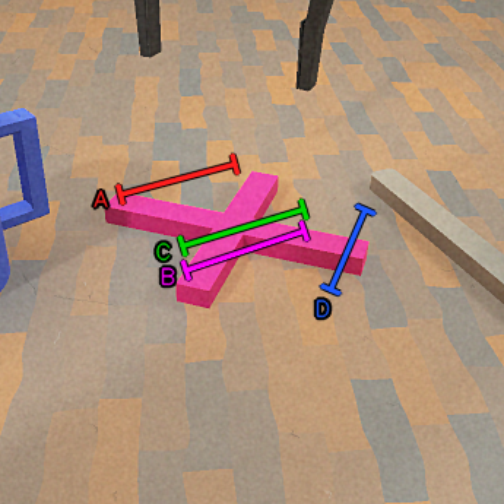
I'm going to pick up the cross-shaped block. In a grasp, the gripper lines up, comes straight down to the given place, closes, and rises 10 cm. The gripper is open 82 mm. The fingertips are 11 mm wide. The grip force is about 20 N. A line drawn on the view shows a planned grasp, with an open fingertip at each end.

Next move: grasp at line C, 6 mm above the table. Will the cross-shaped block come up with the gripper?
Yes.
